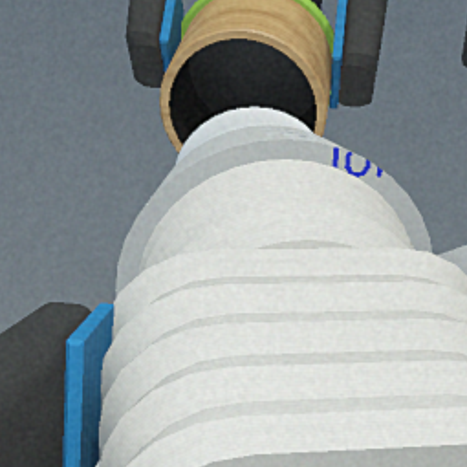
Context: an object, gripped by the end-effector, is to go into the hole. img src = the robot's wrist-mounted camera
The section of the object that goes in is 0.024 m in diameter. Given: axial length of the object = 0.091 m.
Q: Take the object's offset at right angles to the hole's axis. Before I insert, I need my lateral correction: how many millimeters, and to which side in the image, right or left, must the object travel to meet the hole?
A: 3 mm, left
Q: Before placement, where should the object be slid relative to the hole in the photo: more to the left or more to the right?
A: It should be slid more to the left.
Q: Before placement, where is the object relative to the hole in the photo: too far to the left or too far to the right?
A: It's too far to the right.
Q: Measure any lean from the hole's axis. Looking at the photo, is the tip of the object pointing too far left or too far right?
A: It's pointing too far left.
